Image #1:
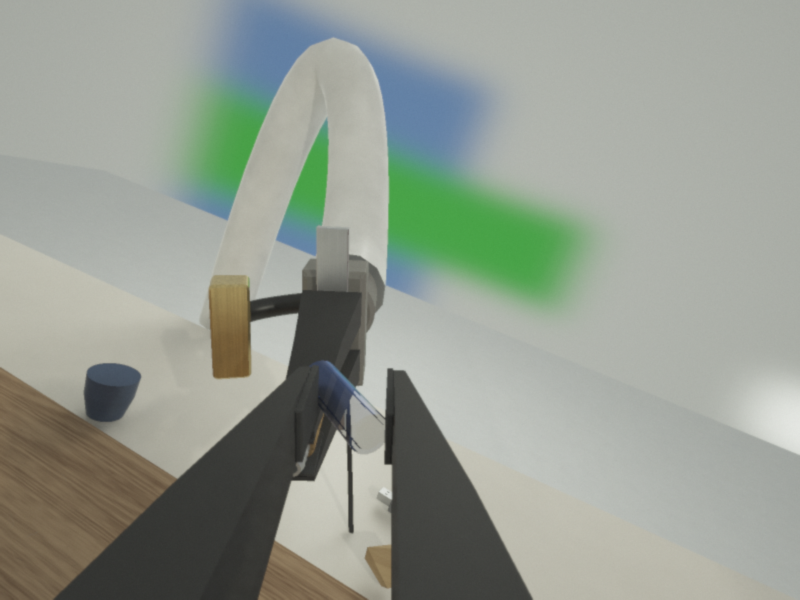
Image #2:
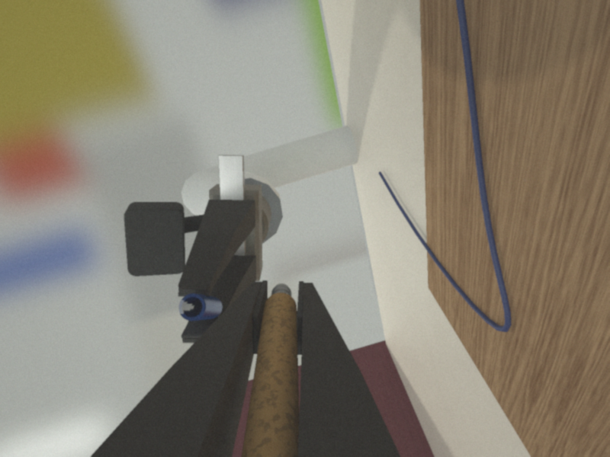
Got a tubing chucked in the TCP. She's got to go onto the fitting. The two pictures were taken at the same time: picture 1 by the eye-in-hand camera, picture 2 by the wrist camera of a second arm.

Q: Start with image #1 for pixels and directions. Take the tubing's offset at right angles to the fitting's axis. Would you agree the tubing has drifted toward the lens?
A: Yes
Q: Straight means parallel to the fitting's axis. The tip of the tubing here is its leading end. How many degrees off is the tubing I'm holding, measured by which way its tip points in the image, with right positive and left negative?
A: -27°
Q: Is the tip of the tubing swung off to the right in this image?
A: No.
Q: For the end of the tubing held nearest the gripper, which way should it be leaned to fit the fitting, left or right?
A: left
